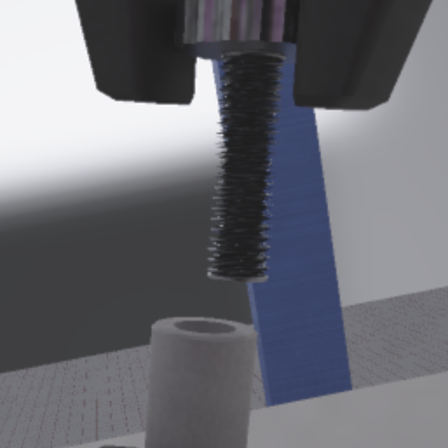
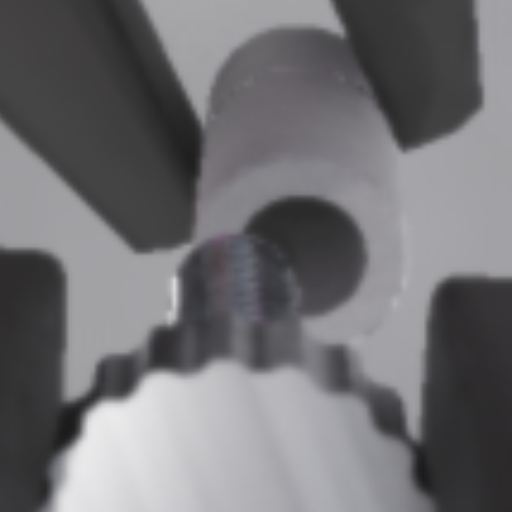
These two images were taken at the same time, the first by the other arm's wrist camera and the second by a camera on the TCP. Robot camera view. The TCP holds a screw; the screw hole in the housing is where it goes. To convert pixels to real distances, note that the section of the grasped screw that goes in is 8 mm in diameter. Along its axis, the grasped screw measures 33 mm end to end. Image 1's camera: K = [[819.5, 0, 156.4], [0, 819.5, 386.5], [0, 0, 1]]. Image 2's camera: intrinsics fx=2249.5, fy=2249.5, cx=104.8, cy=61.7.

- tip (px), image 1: (237, 278)
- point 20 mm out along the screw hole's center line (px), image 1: (216, 171)
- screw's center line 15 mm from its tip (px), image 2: (234, 391)
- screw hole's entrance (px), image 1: (204, 326)
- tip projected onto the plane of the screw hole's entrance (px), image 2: (236, 252)
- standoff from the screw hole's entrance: 6.9 mm

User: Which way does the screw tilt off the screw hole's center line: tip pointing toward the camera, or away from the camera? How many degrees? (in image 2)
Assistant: 0 degrees

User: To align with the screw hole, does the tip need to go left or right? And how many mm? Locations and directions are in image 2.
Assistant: 4.2 mm right

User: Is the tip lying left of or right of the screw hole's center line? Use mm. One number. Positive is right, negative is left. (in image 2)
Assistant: -4.2
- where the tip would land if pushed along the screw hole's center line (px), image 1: (232, 331)
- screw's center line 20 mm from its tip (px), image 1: (249, 114)
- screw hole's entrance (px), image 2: (301, 257)
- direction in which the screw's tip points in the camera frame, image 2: [0.05, -0.27, 0.96]
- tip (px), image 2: (234, 291)
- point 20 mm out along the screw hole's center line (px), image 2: (305, 381)
